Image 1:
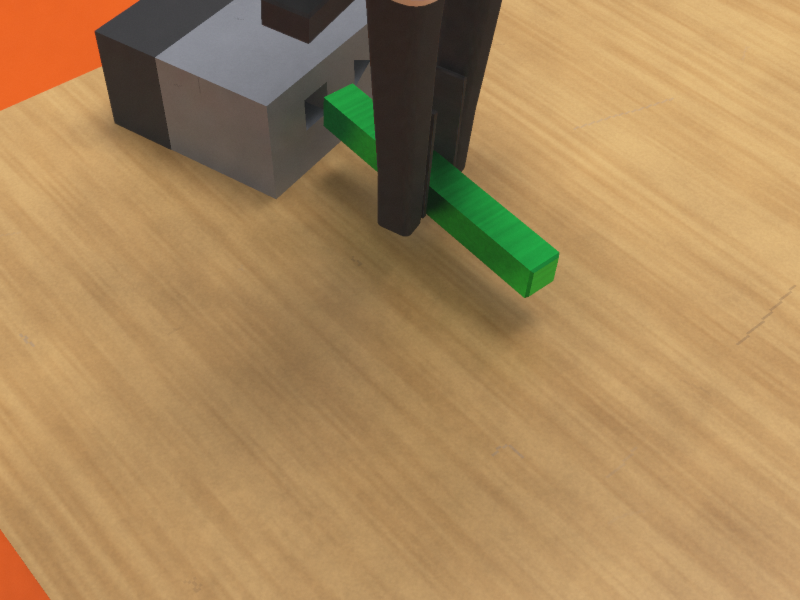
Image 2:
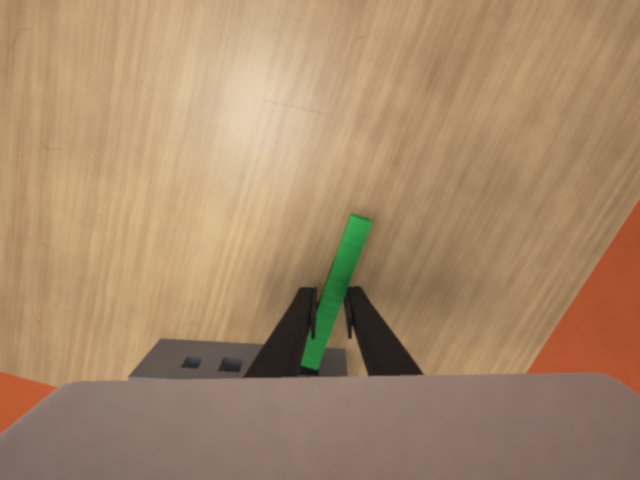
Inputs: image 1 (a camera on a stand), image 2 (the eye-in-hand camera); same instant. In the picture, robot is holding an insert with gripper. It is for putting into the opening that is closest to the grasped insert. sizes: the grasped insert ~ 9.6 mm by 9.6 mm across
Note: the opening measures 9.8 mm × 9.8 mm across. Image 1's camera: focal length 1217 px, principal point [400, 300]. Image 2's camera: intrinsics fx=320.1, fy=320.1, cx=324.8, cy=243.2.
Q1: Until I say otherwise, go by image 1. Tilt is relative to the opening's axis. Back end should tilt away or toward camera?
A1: away

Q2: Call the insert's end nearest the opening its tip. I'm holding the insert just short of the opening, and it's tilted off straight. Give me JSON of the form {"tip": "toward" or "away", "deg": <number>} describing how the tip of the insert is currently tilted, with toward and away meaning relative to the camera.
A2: {"tip": "away", "deg": 7.8}

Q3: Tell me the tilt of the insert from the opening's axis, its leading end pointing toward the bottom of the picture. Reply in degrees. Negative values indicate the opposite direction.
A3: -13.7

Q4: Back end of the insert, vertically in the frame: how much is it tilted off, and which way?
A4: 13.7°, down

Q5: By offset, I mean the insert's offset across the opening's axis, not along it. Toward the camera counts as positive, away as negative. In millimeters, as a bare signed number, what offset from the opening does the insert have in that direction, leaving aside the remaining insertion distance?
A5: 2
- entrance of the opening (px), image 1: [316, 106]
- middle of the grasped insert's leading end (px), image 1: [336, 103]
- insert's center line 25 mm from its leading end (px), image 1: [398, 155]
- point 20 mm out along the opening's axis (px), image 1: [378, 132]
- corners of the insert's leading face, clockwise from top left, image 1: [324, 97], [348, 85], [347, 109], [323, 121]
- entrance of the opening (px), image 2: [309, 368]
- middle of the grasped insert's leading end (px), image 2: [307, 362]
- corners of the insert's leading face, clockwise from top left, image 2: [300, 355], [315, 360], [315, 369], [299, 365]
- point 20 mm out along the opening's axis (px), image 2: [310, 334]
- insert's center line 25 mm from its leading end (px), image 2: [323, 318]
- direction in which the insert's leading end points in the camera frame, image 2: [-0.32, 0.92, 0.21]
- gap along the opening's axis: 6 mm
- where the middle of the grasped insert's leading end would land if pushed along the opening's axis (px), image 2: [307, 372]
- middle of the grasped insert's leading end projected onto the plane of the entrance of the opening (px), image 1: [317, 95]

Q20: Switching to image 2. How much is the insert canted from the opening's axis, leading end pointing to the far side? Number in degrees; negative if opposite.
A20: -4.3
